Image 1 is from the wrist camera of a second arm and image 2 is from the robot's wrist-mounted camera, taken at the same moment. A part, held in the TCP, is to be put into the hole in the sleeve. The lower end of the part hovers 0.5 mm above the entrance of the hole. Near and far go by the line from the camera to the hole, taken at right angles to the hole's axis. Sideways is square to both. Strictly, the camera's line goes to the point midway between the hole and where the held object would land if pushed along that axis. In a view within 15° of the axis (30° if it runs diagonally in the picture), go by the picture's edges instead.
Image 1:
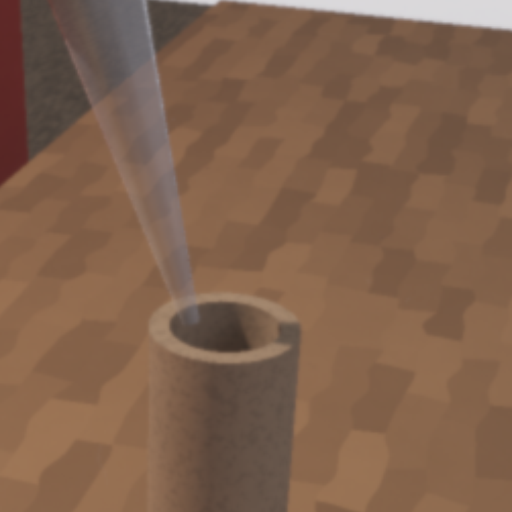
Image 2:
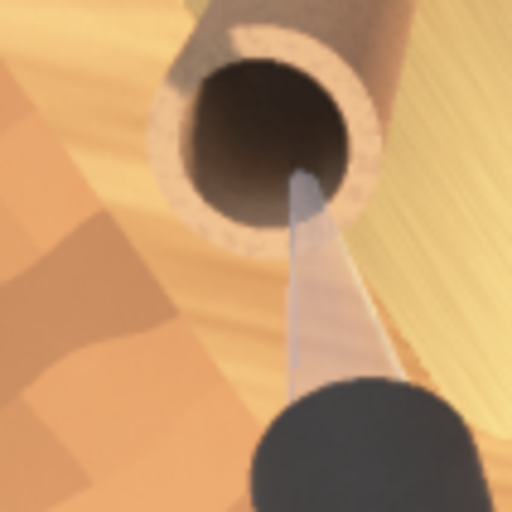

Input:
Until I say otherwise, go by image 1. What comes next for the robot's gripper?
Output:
Swing the part's back end 16° right and 2° to the near side, pivoting on its leading end. Shift the part 4.5 mm right. Then push it straight in.
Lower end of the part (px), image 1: (190, 321)
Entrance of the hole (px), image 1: (225, 326)
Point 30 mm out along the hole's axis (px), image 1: (234, 98)
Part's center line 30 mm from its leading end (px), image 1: (126, 97)
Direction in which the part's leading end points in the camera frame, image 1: [0.25, 0.82, 0.52]
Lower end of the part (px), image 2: (302, 183)
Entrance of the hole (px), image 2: (264, 144)
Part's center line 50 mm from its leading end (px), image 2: (372, 509)
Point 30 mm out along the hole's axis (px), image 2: (225, 241)
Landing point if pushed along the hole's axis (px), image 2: (303, 182)
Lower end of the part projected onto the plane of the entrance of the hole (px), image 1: (190, 324)

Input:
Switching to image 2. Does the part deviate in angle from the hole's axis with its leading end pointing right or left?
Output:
Left

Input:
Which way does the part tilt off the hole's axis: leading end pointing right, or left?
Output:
Left
